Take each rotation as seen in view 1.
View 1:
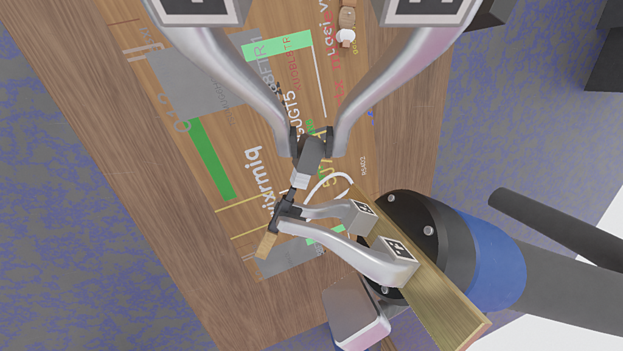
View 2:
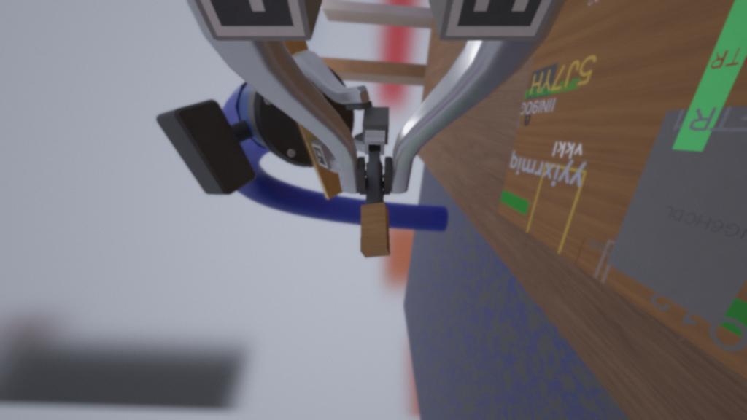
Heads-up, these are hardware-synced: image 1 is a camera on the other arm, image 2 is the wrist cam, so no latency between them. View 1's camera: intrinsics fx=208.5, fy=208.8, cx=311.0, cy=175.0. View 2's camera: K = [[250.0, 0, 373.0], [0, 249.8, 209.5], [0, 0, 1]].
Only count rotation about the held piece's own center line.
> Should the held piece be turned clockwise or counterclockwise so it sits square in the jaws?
counterclockwise
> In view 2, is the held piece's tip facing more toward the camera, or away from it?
away
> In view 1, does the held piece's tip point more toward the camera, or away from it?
toward
